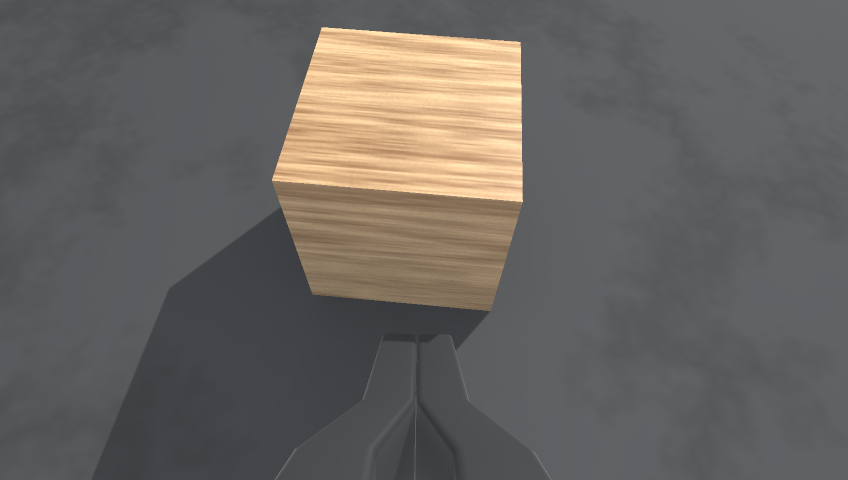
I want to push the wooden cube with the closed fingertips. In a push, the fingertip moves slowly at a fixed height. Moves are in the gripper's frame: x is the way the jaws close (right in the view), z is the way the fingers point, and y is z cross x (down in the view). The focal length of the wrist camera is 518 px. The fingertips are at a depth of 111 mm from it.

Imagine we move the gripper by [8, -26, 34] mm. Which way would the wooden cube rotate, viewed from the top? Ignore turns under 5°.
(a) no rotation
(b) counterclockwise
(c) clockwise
b
